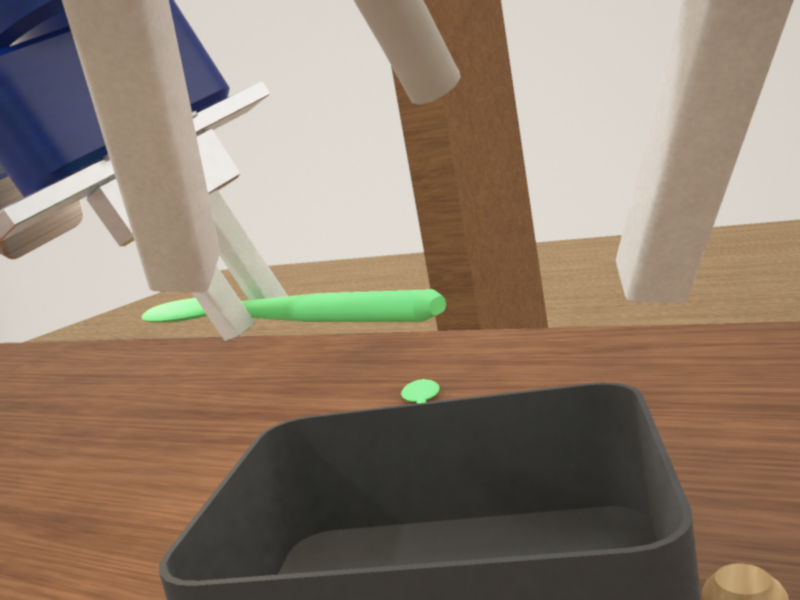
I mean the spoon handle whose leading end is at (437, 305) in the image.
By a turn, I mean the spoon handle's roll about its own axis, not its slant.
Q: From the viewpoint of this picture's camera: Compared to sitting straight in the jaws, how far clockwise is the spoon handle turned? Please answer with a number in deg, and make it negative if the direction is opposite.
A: +15
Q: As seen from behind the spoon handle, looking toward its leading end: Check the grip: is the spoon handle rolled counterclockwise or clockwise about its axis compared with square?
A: Counterclockwise
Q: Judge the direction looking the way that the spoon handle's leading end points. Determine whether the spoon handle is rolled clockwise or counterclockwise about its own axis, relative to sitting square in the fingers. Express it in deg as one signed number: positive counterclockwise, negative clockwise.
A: +15
